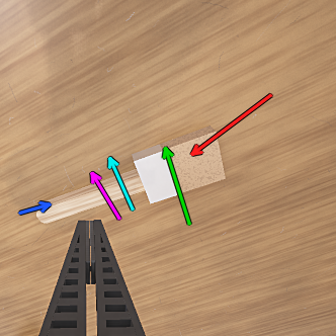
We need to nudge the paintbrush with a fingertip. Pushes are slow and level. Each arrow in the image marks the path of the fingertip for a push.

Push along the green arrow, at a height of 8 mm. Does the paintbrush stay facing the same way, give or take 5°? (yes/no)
no
